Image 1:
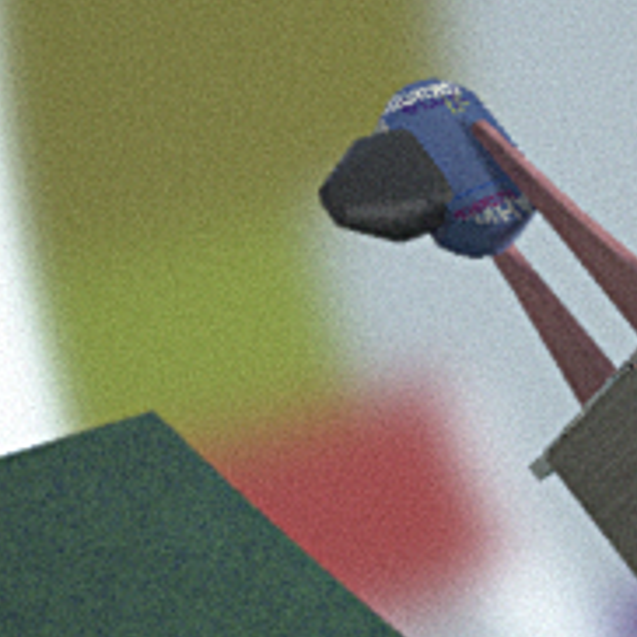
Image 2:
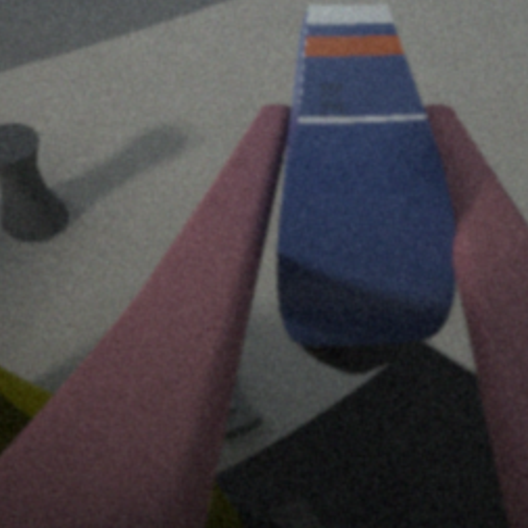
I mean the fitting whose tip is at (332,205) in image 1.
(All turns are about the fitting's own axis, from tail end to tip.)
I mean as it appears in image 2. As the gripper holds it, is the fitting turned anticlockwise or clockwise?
Anticlockwise
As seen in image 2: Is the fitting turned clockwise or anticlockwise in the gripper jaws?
Anticlockwise
